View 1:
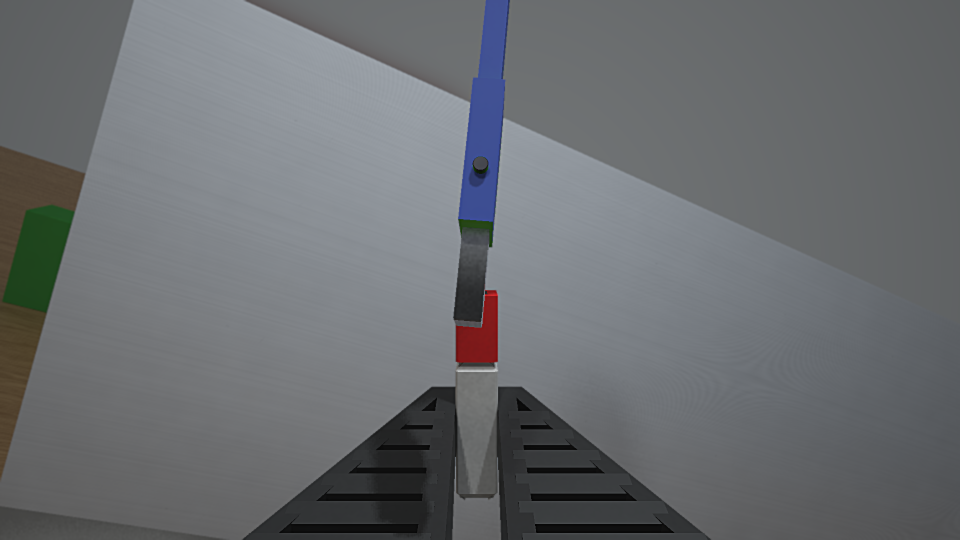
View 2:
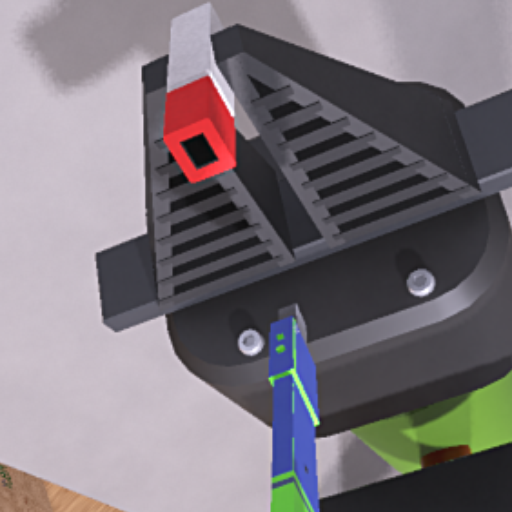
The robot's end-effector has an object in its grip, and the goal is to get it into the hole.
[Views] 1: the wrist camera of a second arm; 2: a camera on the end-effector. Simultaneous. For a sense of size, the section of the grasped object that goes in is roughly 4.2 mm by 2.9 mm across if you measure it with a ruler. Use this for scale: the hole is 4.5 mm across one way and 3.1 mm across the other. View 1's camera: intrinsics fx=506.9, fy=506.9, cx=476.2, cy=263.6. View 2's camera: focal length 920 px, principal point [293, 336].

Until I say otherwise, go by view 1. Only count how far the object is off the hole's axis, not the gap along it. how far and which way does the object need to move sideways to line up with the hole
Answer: 1.1 mm right

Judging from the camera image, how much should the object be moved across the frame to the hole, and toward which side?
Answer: 1.1 mm toward the right

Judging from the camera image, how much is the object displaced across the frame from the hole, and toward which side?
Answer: 1.1 mm toward the left

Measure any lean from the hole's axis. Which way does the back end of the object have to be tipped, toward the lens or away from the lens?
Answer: Toward the lens

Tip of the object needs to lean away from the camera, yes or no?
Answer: Yes

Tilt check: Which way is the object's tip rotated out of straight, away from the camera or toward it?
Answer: The tip is rotated 19° toward the camera.

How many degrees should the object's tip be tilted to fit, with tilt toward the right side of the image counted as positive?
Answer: 5°

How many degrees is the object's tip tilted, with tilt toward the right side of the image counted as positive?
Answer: -5°

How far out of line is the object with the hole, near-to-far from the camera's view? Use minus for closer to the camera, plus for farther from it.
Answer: -33.0 mm

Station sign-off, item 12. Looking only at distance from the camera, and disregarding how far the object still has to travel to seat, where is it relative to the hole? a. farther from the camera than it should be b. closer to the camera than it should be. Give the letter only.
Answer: b

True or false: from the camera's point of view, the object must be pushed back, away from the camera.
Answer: True
